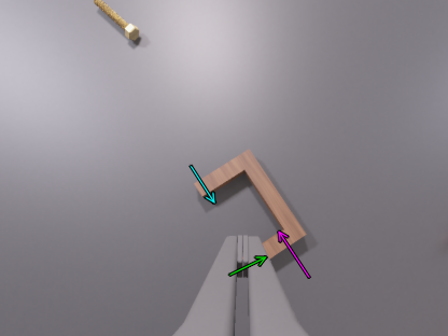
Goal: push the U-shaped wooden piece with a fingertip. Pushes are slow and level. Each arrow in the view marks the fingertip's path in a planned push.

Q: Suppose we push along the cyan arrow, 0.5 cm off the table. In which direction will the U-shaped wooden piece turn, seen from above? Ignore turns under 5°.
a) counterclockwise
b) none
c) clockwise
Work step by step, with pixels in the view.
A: The push goes from (190, 166) to (214, 202).
In the view, it goes mostly down.
The center of mass is at (256, 204).
The push's line passes left of the center of mass.
Pushing down, left of the center of mass, turns it counterclockwise.
Answer: a
